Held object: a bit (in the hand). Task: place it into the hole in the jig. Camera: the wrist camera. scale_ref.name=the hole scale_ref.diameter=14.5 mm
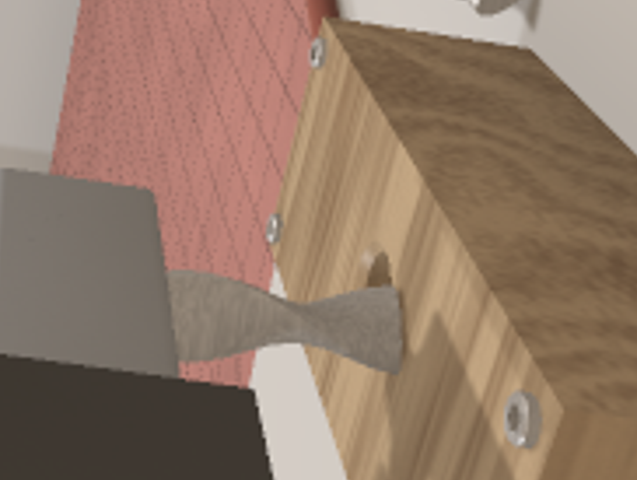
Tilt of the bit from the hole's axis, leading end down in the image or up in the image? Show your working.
Leading end at [395, 329]
20 mm back along its center line: [253, 320]
If it were straight, that would be at [255, 310]
The difference has a component of 10.4 px down in the image
At about 7.35 px/mm, that's 10.4 / 7.35 = 1.4 mm
Its rear end leans asin(1.4 / 20) = 4° that way, so its leading end points up in the image
Answer: up

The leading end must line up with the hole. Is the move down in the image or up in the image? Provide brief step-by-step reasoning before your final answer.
Leading end at [395, 329], hole at [370, 298]
Gap along the axis ≈ 0.6 mm
Pushed straight in, it lands at [398, 330]
Its miss has a component of 27.6 px down in the image
Scale that way ≈ 7.03 px/mm
Offset = 27.6 / 7.03 = 3.9 mm
Answer: up

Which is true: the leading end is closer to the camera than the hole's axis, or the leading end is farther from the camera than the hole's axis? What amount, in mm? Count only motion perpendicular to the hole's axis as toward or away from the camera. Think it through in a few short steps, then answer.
Leading end at [395, 329], hole at [370, 298]
Gap along the axis ≈ 0.6 mm
Pushed straight in, it lands at [398, 330]
Its miss has a component of 30.6 px closer to the camera
Scale that way ≈ 2.38 px/mm
Offset = 30.6 / 2.38 = 12.9 mm
Answer: 12.9 mm closer
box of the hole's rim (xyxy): [355, 250, 387, 347]
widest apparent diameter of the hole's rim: 97 px
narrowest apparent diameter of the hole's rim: 32 px
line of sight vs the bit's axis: 73°
